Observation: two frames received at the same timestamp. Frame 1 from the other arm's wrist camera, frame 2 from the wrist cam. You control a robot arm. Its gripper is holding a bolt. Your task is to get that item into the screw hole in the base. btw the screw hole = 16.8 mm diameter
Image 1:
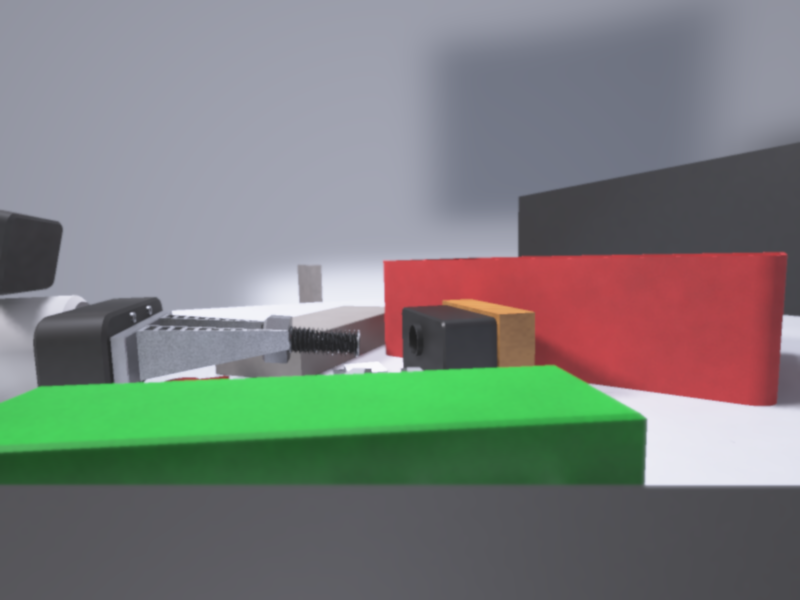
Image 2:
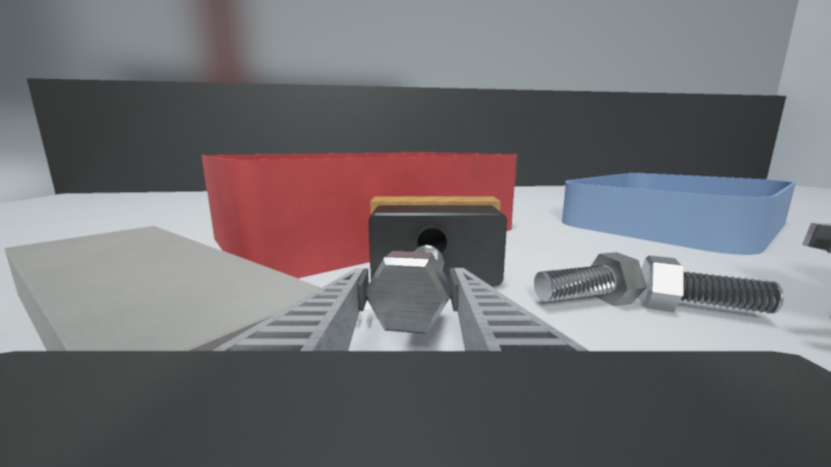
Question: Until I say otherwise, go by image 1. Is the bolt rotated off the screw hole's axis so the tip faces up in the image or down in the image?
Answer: Down

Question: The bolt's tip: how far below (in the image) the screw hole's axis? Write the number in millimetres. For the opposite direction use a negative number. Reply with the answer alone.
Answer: 0

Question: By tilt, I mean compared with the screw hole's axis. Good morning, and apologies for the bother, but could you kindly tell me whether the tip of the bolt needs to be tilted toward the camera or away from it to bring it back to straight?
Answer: Away

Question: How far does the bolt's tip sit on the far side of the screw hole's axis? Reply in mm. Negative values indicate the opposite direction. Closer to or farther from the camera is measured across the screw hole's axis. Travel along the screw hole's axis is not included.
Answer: 4

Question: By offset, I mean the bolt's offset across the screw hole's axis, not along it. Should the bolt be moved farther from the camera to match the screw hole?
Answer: No

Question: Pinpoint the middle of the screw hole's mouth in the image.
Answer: [413, 339]

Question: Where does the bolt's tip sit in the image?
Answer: [359, 343]

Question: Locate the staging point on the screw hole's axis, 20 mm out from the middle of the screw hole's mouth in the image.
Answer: [379, 341]

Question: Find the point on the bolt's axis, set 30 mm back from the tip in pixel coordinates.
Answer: [306, 340]

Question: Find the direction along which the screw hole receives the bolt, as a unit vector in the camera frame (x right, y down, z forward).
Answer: [0.96, -0.05, 0.26]

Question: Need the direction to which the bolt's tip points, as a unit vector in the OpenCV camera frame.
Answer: [0.99, 0.07, 0.10]

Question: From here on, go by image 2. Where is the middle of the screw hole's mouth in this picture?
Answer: [432, 242]

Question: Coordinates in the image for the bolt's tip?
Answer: [427, 261]

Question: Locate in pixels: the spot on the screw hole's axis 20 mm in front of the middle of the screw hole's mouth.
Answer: [433, 253]

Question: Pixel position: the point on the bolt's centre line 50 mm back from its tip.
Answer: [406, 295]

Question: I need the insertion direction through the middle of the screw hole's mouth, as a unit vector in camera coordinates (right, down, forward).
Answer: [0.00, -0.23, 0.97]

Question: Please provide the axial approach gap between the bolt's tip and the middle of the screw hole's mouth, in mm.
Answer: 31 mm

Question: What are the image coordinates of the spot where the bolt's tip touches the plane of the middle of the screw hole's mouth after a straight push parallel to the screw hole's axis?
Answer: [425, 243]

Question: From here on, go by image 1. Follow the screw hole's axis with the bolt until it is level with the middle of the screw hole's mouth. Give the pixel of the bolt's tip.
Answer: [411, 340]

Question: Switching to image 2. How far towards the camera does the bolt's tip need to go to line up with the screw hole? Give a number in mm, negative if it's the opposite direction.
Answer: 0
